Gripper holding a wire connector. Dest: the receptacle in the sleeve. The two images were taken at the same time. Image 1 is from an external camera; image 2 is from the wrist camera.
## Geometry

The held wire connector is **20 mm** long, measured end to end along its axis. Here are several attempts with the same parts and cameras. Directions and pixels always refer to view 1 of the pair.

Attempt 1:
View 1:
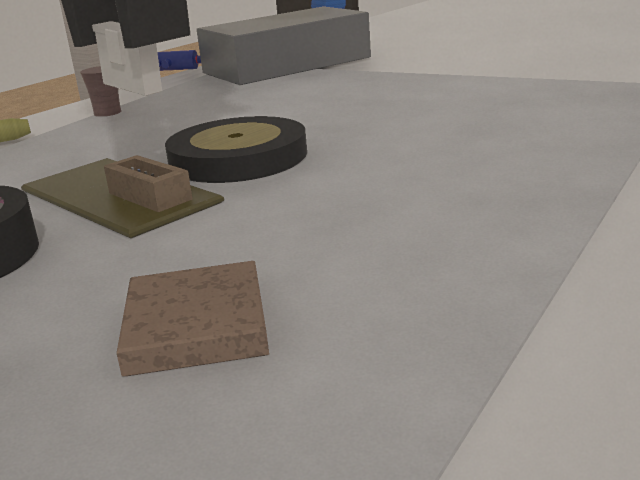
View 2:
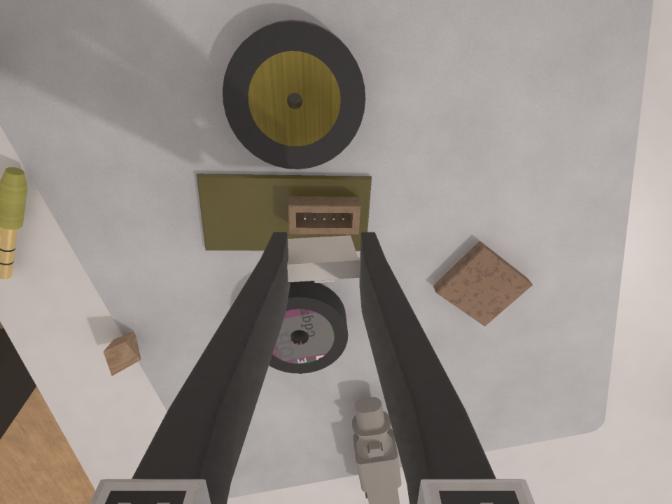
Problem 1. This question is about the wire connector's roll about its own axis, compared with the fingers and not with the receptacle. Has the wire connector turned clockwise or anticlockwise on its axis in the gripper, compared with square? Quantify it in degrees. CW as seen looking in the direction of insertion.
0°

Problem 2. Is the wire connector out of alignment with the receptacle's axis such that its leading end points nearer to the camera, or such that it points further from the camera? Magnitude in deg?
further, 3°

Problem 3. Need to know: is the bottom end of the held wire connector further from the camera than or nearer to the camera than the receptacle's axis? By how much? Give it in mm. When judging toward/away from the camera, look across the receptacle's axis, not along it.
further, 3.6 mm

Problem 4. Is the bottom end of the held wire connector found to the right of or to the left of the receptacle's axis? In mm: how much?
right, 0.8 mm
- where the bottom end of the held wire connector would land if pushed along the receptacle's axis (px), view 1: [146, 164]

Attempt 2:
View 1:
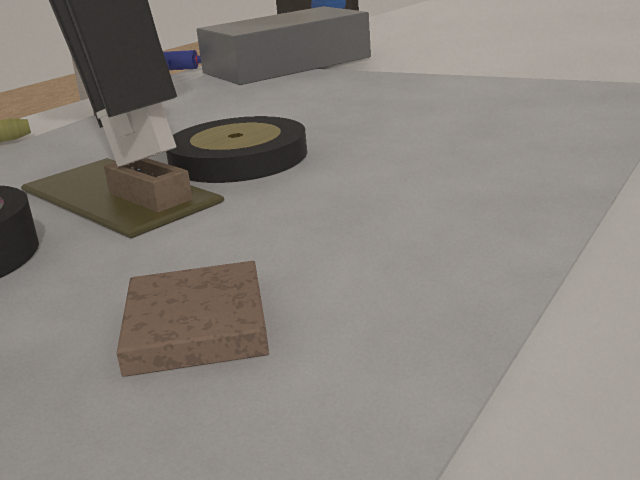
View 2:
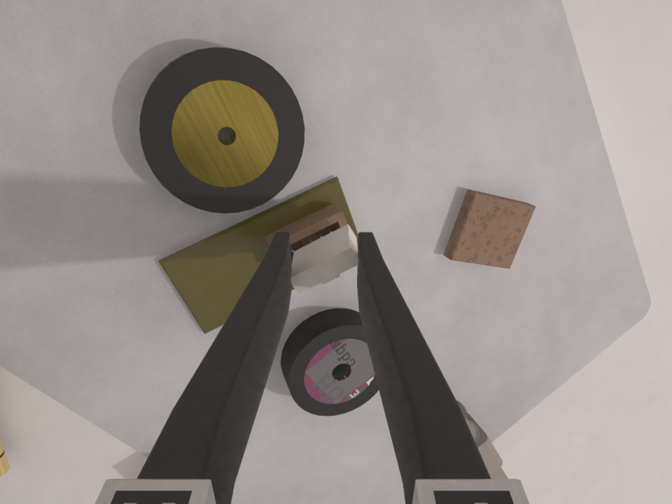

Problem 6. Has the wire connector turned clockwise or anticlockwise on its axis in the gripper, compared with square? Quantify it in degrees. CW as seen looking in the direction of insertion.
anticlockwise, 30°

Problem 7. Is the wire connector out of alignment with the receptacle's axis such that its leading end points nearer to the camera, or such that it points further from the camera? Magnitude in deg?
nearer, 18°

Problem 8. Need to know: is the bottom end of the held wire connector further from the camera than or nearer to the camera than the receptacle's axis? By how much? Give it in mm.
nearer, 3.3 mm

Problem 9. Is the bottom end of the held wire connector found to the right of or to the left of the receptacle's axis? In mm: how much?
right, 1.3 mm
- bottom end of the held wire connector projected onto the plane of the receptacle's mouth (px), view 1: [149, 169]

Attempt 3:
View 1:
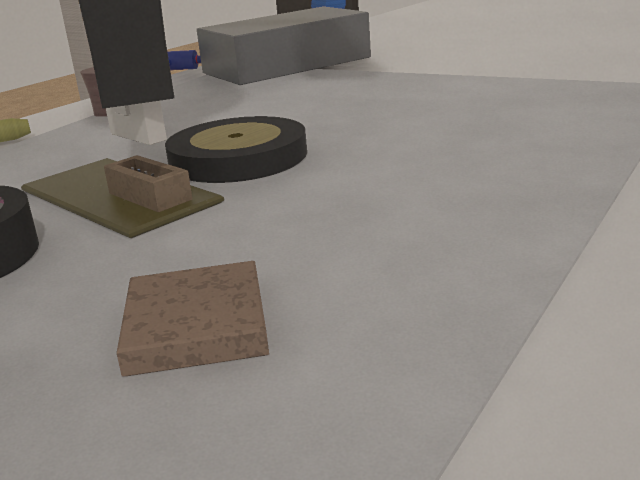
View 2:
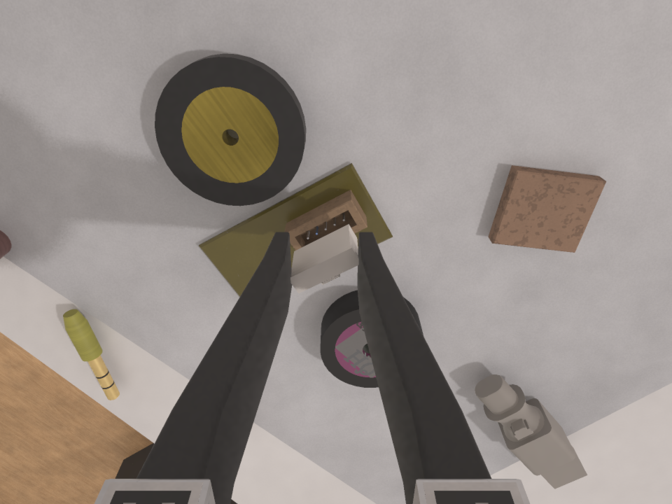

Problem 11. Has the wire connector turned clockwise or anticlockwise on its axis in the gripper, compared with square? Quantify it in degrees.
anticlockwise, 29°

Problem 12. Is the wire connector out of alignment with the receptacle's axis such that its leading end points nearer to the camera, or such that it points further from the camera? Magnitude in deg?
0°

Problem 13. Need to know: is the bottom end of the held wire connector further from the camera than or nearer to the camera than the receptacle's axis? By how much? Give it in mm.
nearer, 0.1 mm

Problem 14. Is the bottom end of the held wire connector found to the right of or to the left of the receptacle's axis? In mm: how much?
left, 0.2 mm
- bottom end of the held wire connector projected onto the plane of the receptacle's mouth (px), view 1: [144, 167]

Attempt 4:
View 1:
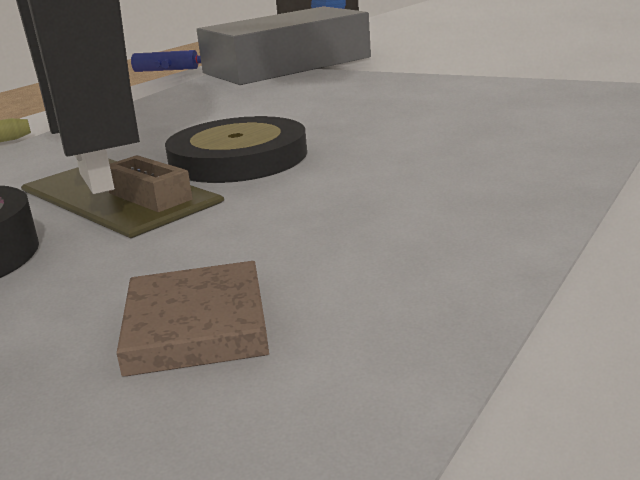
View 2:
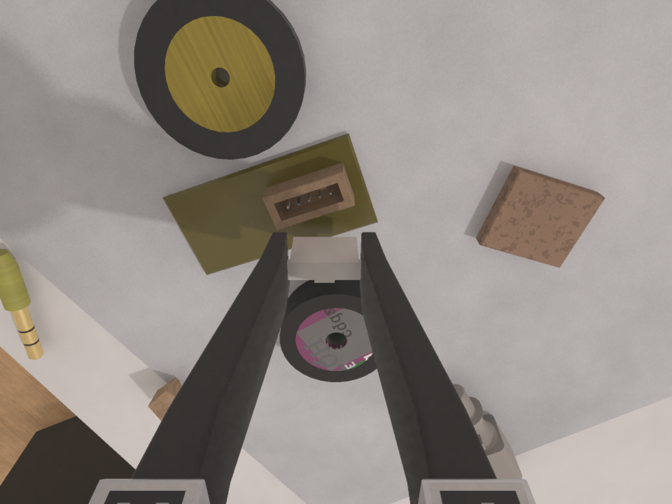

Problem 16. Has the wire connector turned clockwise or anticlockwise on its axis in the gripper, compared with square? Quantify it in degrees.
0°

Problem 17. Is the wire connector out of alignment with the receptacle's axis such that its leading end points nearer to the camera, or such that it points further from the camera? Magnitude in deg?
0°

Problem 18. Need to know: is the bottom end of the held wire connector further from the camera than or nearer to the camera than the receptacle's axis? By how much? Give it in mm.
nearer, 8.4 mm

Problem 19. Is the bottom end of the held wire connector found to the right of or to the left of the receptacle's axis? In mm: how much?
left, 16.1 mm
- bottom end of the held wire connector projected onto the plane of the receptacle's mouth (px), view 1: [97, 183]

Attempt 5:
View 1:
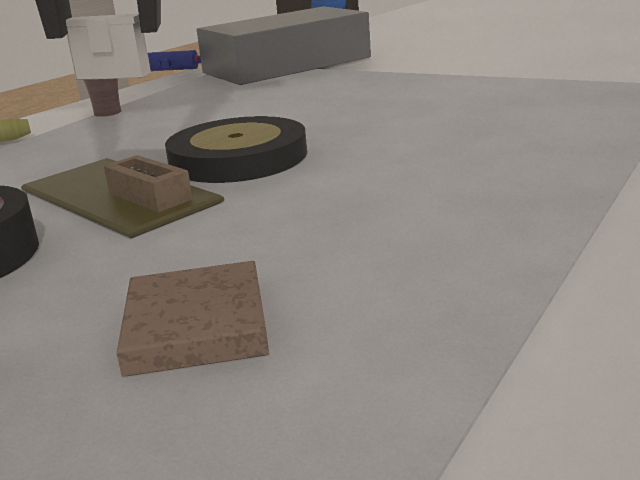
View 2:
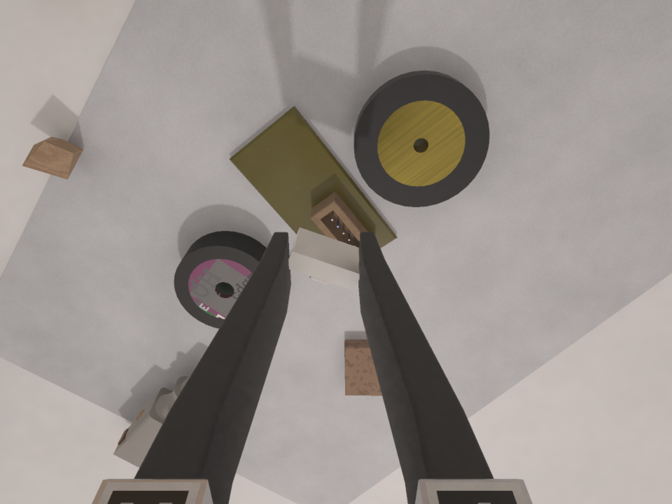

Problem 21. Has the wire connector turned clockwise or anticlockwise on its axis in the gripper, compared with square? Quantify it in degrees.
clockwise, 20°

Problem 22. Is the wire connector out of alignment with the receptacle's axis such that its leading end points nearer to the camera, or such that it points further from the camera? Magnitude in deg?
0°

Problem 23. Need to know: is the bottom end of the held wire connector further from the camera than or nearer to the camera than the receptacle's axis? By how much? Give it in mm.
further, 11.7 mm

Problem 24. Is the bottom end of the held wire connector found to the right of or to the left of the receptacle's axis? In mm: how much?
left, 4.4 mm
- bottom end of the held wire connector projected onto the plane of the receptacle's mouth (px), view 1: [130, 159]
